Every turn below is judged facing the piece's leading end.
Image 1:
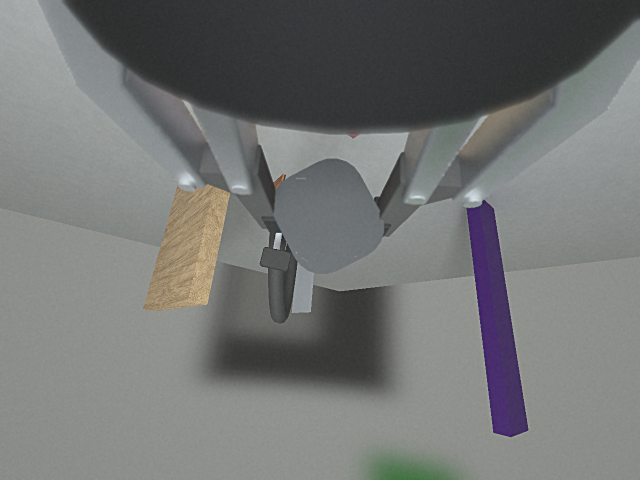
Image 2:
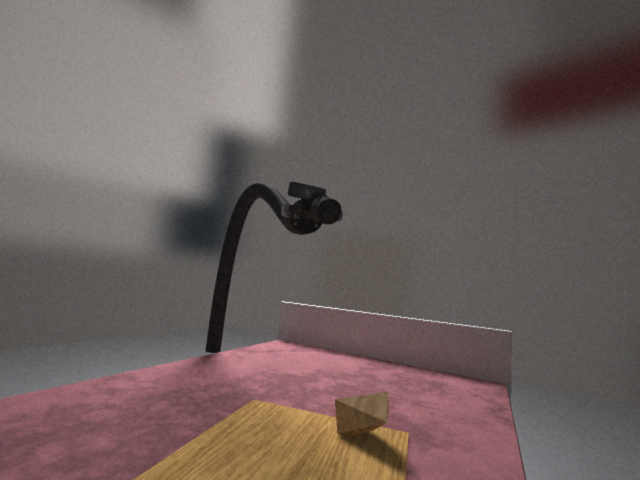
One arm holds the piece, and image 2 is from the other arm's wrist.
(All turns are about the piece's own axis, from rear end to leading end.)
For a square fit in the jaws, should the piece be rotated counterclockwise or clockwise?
counterclockwise
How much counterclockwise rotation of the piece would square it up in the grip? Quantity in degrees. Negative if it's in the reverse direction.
+31
